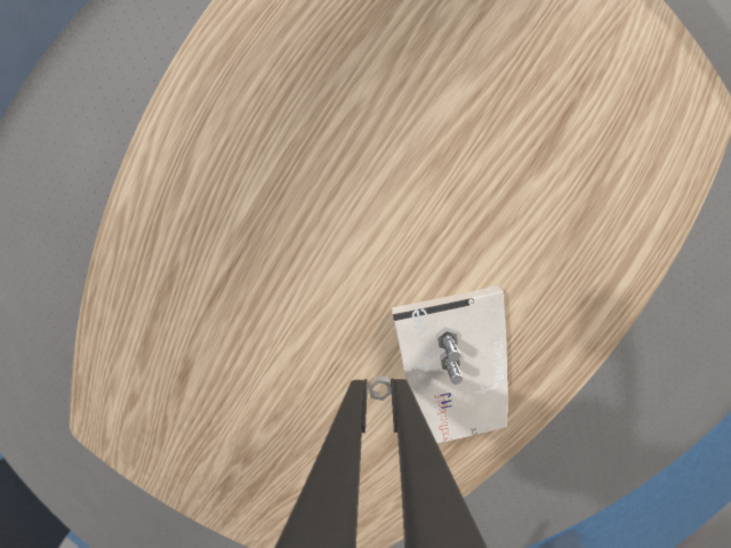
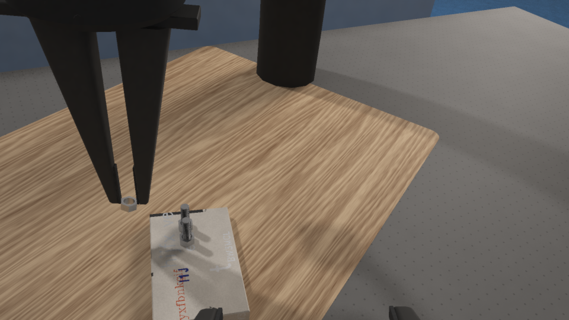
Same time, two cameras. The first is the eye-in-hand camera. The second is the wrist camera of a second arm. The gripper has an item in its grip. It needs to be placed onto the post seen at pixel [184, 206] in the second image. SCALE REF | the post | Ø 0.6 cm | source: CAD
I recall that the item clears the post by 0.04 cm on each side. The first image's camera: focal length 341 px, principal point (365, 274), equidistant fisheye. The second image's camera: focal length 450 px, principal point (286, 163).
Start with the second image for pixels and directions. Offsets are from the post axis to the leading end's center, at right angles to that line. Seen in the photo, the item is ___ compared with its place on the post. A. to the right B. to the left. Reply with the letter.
B
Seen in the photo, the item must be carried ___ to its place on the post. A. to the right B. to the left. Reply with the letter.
A
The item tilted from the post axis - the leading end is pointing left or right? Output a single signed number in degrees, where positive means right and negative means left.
-9
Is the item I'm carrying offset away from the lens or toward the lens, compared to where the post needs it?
It's offset toward the lens.
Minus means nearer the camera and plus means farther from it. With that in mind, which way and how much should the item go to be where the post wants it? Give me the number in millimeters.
+1.9 mm
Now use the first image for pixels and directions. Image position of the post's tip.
(454, 356)
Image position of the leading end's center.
(378, 384)
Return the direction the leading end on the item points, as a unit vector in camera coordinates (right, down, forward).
[-0.11, -0.18, 0.98]
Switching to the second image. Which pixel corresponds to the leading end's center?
(128, 207)
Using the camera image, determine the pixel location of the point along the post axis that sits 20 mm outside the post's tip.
(183, 184)
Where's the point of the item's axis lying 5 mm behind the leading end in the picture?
(129, 201)
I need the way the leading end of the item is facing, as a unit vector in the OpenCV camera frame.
[-0.24, 0.83, 0.51]
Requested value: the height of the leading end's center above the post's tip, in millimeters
6.4
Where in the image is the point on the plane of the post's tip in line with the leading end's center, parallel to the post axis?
(129, 214)
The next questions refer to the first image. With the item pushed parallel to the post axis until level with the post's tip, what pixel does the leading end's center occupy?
(378, 376)
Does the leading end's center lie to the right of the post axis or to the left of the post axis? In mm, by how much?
35.9 mm left
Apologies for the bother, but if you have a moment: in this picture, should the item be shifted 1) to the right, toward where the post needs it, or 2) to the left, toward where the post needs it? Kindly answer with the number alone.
1
